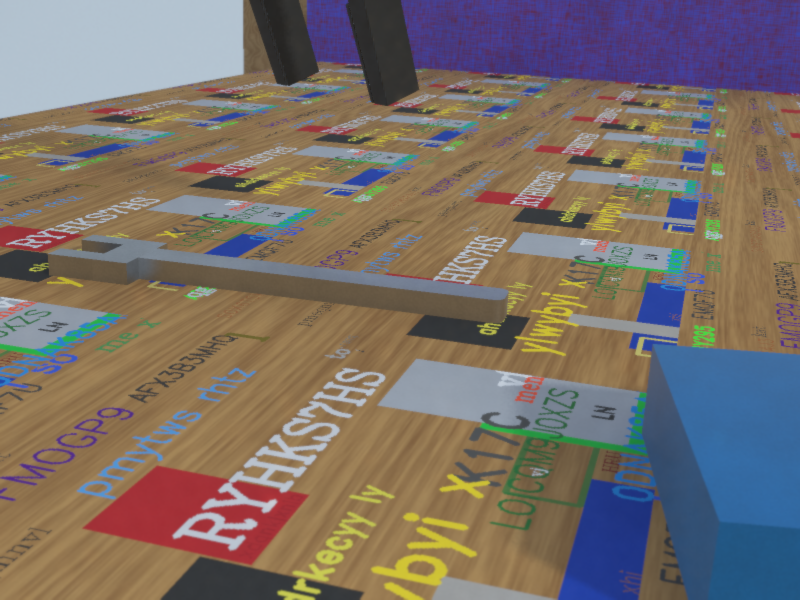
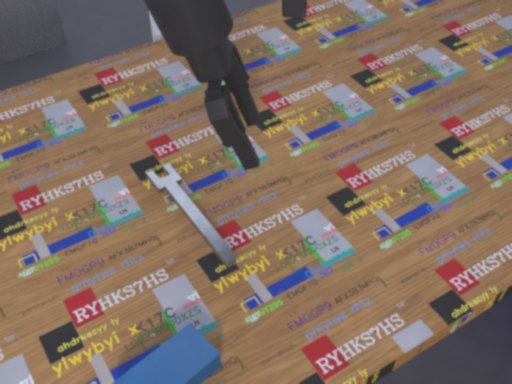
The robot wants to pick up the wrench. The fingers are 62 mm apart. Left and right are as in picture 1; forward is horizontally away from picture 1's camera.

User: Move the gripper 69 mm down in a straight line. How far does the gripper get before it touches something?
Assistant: About 64 mm
